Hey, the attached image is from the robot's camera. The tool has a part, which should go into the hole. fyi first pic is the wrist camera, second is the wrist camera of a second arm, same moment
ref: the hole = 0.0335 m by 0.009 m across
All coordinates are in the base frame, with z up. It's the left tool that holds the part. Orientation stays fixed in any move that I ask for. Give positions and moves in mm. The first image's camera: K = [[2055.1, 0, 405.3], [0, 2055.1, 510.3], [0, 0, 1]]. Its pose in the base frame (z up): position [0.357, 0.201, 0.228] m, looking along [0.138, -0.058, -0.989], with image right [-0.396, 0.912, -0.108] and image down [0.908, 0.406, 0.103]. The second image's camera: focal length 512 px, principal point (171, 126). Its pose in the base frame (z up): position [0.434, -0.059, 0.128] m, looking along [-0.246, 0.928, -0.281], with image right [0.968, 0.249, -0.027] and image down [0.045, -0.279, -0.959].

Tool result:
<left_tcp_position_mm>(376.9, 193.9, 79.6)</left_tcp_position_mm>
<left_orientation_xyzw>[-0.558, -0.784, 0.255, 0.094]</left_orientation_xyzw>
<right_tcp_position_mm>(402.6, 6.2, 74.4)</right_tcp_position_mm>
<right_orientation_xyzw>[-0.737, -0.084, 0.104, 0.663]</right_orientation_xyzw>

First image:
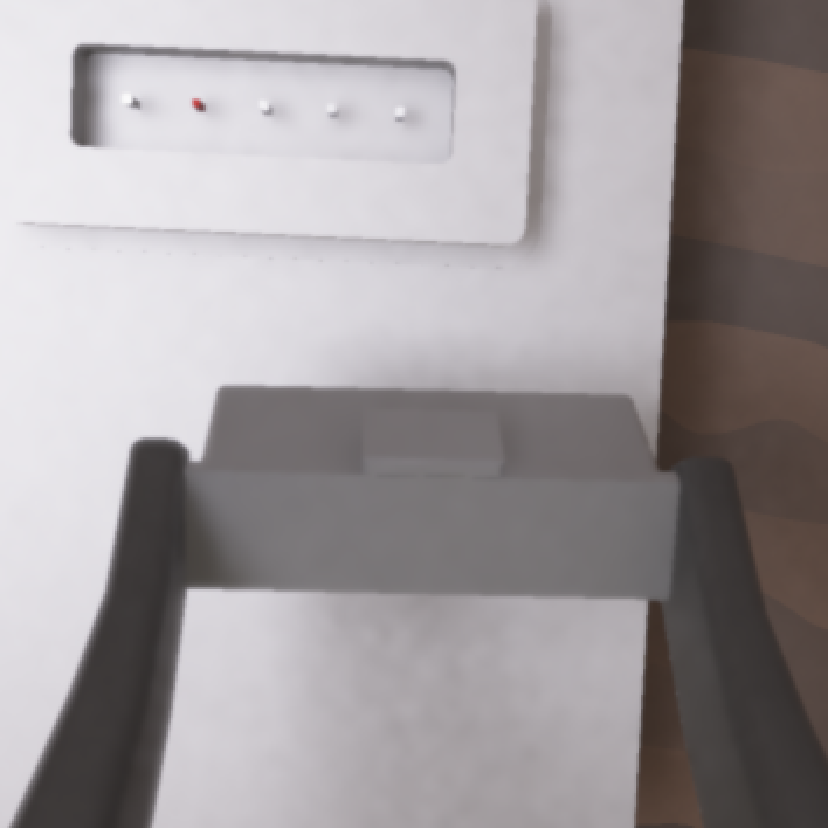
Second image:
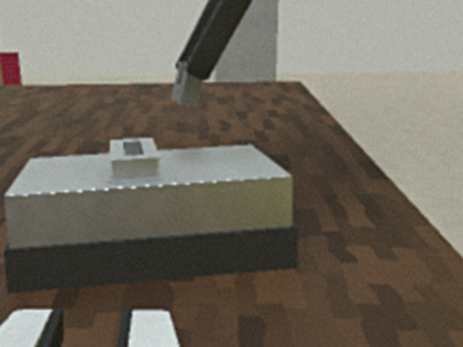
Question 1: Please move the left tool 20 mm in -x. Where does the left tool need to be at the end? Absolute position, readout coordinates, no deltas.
(356.9, 193.9, 79.6)
